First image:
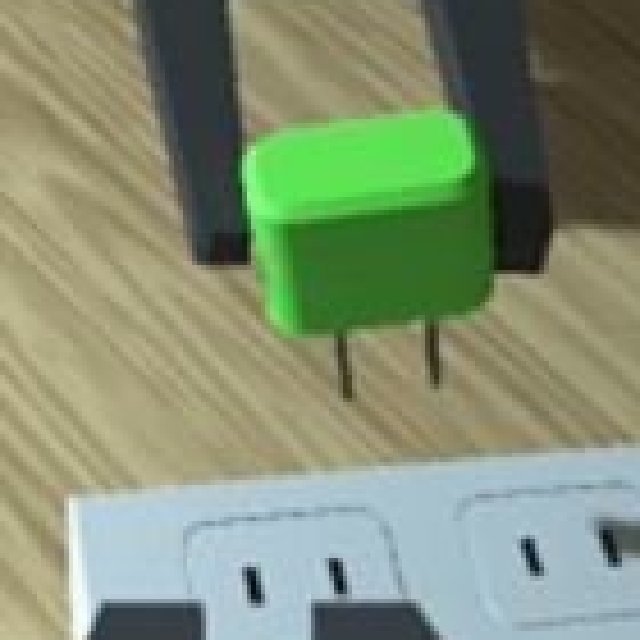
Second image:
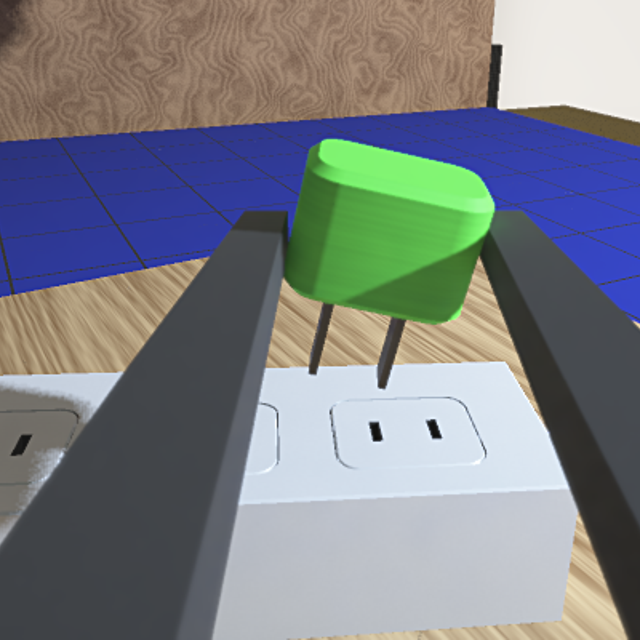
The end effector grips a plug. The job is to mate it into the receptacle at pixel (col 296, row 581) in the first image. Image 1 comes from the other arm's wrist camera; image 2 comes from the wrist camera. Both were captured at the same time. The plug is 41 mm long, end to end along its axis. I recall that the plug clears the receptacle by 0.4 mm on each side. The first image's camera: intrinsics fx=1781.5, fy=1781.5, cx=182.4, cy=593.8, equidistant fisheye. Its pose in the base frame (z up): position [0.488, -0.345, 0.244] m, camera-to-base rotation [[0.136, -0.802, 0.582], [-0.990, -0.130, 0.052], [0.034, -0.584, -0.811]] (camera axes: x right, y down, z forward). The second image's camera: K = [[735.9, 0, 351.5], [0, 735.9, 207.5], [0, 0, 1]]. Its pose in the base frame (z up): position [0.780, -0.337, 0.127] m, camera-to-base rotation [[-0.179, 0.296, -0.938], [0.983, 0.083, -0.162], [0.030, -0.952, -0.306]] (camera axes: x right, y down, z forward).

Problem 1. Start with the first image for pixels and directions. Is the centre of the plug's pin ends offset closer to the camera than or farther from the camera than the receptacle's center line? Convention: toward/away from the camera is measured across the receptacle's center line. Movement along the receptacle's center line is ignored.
farther

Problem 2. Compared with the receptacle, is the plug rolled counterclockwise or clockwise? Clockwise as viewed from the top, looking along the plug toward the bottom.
clockwise

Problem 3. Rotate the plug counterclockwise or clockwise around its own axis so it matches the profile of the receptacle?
counterclockwise

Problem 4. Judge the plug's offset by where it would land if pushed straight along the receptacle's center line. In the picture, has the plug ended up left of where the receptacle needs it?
No

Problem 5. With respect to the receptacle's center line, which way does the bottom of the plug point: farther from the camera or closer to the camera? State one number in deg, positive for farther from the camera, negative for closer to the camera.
-1
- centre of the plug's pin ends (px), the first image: (390, 379)
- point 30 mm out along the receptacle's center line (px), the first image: (315, 448)
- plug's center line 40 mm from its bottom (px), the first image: (363, 159)
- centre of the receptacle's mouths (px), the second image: (405, 430)
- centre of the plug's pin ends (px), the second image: (346, 373)
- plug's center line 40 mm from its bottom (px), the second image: (401, 170)
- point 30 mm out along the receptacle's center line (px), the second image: (412, 303)
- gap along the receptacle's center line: 24.1 mm
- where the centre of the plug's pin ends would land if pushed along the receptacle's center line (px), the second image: (343, 483)
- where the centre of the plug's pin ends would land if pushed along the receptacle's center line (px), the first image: (371, 485)

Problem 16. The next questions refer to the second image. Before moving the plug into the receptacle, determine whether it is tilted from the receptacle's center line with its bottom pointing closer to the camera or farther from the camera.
farther
